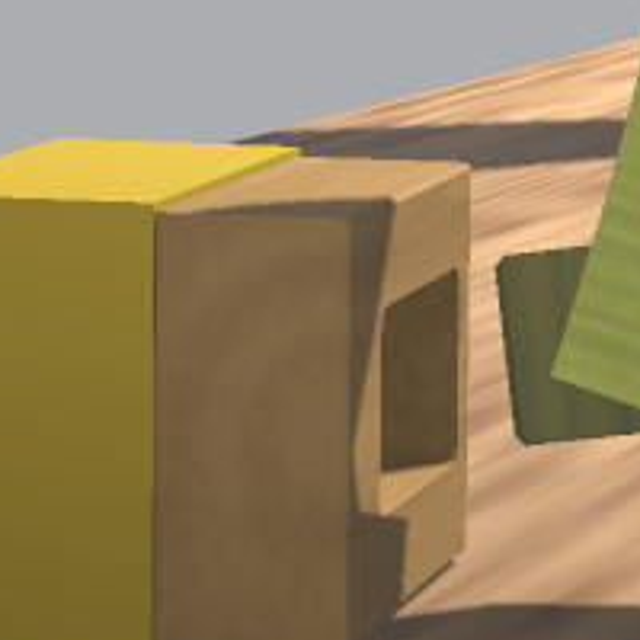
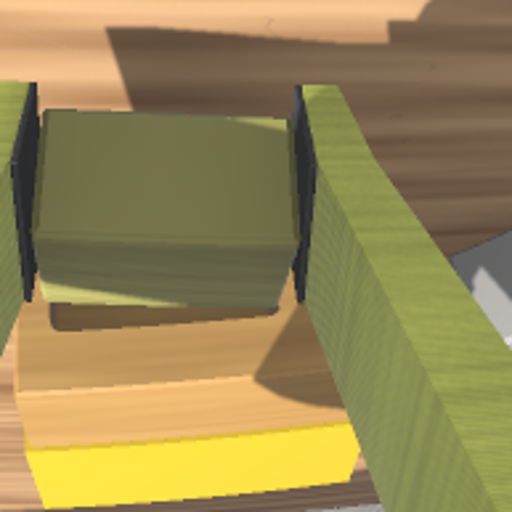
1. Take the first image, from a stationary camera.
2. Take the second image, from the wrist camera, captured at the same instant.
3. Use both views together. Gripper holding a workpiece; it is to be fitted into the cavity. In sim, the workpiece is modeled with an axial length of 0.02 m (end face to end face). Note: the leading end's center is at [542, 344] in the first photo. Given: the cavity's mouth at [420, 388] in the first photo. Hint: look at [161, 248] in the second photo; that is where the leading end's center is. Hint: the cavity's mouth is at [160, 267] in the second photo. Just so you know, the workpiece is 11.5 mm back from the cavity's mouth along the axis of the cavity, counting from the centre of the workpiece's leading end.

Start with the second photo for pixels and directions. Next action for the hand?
Swing the workpiece's rear end 3° left and 9° to the far side, pivoting on its leading end. Twist it 5° counterclockwise, as seen from its rear end. Move the workpiece 4.6 mm to the far side. Then slide it straight in.
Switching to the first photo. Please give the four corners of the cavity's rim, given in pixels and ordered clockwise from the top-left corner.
[381, 308], [459, 265], [456, 462], [379, 519]
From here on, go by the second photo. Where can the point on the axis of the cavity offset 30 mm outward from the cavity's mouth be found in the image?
[157, 129]
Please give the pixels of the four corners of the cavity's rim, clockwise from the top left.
[47, 220], [262, 205], [282, 315], [50, 332]
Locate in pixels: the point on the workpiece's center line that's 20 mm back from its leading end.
[167, 173]
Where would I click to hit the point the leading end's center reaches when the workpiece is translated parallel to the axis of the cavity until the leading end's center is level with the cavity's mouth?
[162, 294]
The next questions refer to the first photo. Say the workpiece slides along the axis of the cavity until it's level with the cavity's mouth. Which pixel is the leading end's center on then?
[421, 339]
